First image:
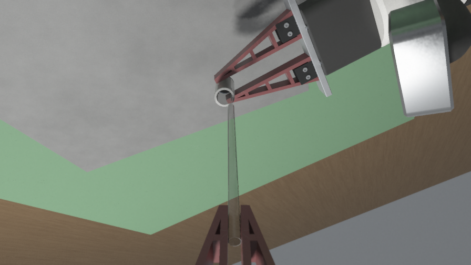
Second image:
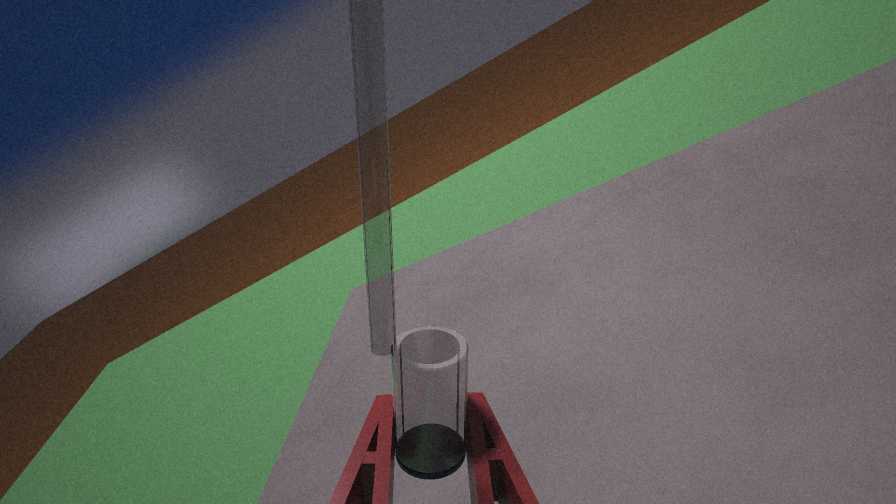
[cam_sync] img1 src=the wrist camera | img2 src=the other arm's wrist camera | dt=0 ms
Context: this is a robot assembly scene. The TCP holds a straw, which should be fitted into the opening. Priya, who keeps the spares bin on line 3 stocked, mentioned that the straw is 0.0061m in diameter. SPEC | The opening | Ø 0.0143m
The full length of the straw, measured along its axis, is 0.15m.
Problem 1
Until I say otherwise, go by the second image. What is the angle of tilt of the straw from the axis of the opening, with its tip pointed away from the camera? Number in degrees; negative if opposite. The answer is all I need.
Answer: 0
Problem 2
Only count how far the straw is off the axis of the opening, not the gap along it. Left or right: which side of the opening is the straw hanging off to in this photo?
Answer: left
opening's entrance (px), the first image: (224, 97)
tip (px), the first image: (230, 106)
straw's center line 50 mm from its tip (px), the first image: (231, 134)
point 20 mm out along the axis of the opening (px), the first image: (224, 106)
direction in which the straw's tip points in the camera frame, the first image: [-0.03, -0.48, 0.88]
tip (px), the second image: (383, 348)
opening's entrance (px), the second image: (429, 345)
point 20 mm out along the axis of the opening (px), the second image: (429, 270)
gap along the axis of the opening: 0 mm
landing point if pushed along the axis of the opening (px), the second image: (383, 348)
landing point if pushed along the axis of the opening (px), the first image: (230, 106)
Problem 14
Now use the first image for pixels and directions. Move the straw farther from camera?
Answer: No
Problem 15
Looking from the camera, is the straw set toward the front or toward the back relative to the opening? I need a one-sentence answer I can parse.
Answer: It is set toward the back.
